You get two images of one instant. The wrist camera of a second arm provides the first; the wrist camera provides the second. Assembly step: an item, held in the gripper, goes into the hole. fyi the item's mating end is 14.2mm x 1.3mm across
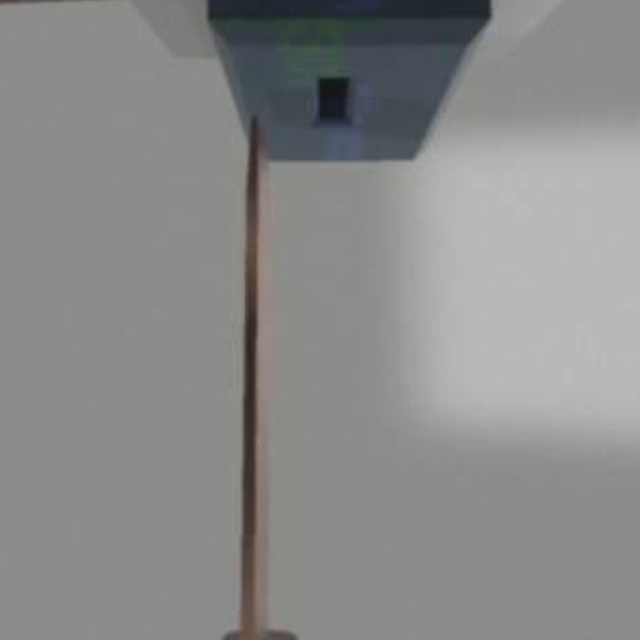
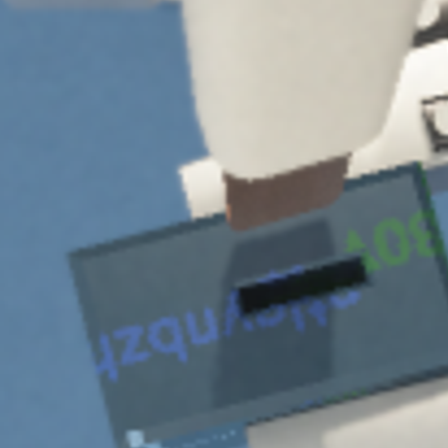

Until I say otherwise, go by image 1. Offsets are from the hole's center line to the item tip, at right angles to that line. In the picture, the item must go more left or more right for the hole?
More right

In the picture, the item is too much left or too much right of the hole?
Too much left

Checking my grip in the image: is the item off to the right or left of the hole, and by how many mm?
Left, 8.4 mm
